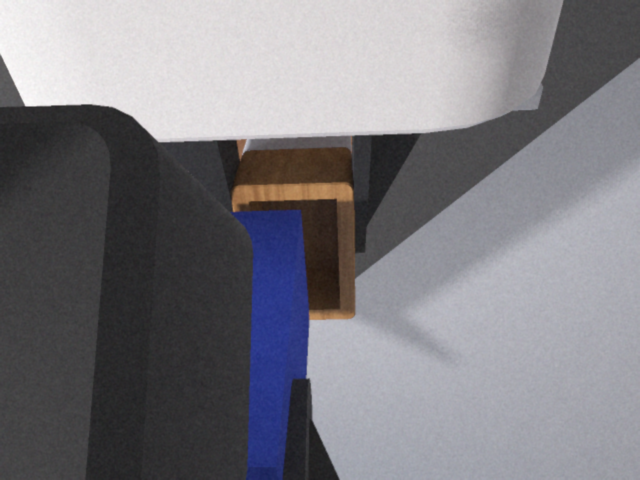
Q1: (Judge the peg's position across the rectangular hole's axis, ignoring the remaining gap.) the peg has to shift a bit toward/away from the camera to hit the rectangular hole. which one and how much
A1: toward, 2 mm

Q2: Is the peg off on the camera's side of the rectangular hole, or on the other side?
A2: the other side

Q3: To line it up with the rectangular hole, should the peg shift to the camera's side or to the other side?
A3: the camera's side

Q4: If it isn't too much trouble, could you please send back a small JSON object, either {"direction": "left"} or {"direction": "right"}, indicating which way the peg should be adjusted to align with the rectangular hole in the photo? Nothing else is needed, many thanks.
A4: {"direction": "right"}

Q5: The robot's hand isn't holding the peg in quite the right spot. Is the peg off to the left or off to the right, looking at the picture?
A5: It's off to the left.
